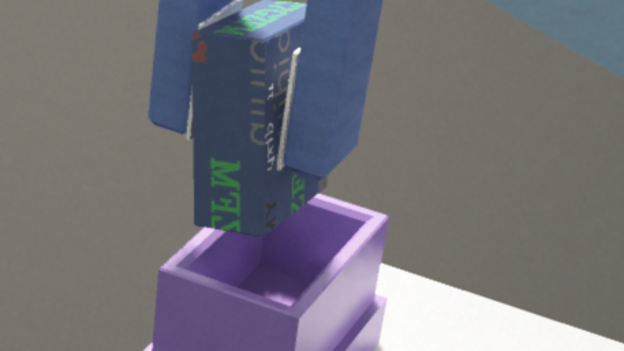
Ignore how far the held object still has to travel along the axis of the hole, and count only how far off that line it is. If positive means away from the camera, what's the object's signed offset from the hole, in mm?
-4.5 mm
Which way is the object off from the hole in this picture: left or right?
left
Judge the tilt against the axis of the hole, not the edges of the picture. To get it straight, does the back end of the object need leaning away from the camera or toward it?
Toward the camera
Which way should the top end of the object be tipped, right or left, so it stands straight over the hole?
It should be tipped right.
